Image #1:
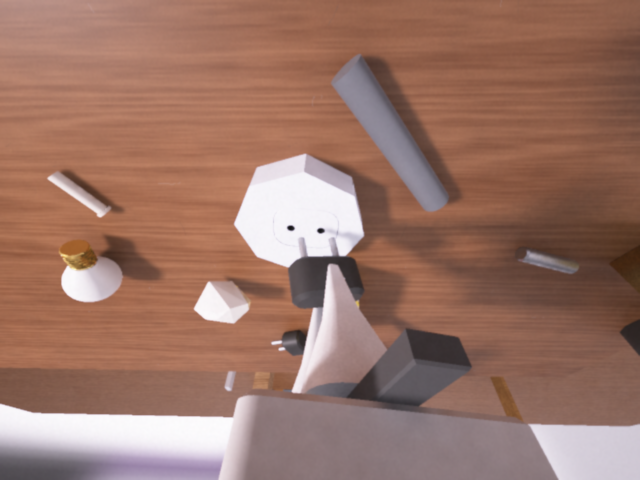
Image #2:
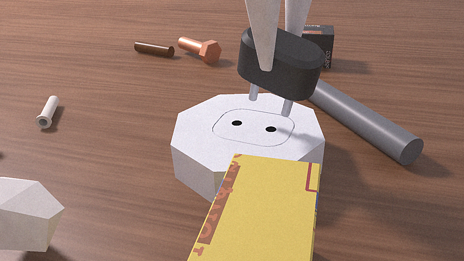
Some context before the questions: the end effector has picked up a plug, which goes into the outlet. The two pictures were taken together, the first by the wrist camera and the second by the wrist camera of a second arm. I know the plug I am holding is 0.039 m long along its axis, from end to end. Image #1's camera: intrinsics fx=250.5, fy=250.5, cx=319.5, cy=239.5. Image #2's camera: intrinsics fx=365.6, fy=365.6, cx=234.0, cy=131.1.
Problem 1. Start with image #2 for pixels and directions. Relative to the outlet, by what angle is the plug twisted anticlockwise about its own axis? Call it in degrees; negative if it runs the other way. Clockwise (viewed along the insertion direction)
-9
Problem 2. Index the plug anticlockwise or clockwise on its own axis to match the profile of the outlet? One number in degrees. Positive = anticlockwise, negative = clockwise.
9
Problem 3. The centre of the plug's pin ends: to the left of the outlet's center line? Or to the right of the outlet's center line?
right
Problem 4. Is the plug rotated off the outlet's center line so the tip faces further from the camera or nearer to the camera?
further
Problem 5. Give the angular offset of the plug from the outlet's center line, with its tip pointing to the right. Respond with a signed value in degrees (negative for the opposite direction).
-9
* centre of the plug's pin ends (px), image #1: [316, 238]
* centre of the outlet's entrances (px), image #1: [305, 229]
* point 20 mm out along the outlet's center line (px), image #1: [303, 252]
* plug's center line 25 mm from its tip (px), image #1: [324, 276]
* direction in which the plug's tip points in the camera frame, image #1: [-0.18, -0.83, 0.53]
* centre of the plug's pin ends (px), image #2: [268, 106]
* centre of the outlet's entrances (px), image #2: [253, 126]
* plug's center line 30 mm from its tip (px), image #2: [279, 58]
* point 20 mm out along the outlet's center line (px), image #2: [253, 91]
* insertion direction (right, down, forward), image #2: [0.03, 0.85, 0.53]
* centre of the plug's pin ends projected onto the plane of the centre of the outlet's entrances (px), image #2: [268, 124]
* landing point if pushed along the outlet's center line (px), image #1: [317, 226]
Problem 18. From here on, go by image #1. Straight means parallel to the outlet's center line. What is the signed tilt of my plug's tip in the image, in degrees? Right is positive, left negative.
-13°
